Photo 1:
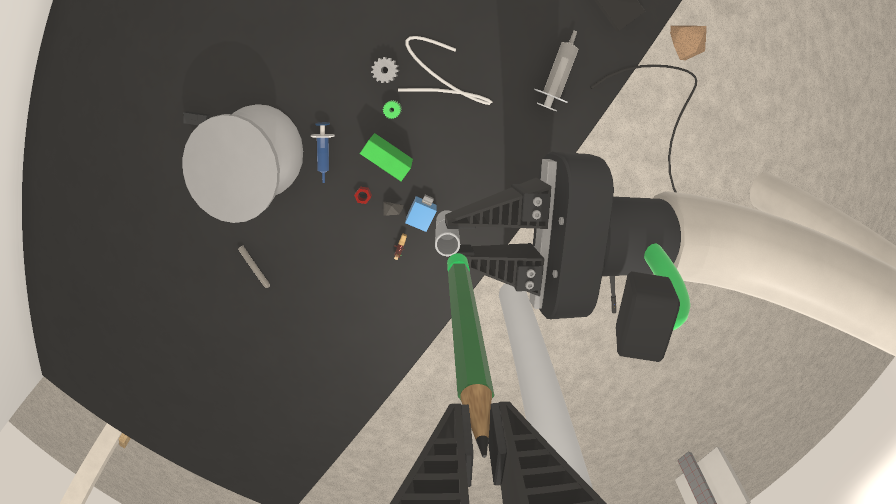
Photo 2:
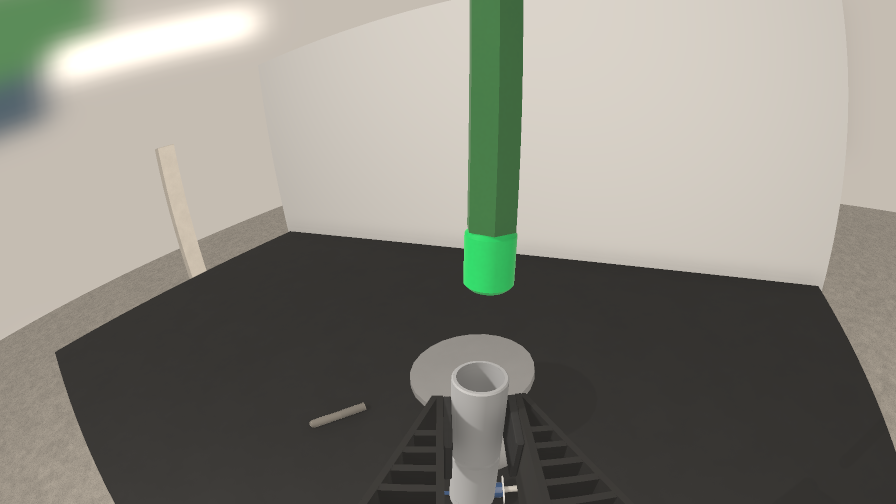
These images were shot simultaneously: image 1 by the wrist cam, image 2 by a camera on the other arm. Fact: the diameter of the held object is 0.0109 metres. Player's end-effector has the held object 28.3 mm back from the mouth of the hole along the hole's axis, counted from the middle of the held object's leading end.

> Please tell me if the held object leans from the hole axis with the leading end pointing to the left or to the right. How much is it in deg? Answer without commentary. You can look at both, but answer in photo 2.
0.0°
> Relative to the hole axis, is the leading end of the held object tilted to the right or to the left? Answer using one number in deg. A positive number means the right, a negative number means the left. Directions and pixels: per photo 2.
0.0
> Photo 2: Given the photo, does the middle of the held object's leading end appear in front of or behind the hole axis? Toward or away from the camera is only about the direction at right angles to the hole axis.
In front
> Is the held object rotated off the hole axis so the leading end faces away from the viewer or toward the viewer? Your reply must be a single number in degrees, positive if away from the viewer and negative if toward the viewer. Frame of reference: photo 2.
1.1
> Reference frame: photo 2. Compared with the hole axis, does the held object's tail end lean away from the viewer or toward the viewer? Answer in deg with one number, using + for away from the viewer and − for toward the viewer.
-1.1
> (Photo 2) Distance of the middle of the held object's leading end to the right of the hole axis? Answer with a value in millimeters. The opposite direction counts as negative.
0.7
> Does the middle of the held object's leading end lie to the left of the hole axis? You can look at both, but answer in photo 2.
No
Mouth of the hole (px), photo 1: (447, 244)
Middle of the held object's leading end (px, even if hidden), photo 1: (457, 262)
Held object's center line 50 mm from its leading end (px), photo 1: (463, 307)
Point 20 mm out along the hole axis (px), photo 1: (447, 256)
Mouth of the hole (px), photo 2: (480, 376)
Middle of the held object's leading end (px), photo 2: (488, 285)
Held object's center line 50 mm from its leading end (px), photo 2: (495, 41)
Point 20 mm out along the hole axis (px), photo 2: (484, 309)
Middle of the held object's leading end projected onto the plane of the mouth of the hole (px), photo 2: (482, 388)
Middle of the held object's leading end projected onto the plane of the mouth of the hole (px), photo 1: (455, 244)
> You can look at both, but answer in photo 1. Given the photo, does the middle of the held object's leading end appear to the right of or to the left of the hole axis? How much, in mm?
Right, 4.9 mm
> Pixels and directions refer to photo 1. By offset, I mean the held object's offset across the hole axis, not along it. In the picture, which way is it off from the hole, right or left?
right
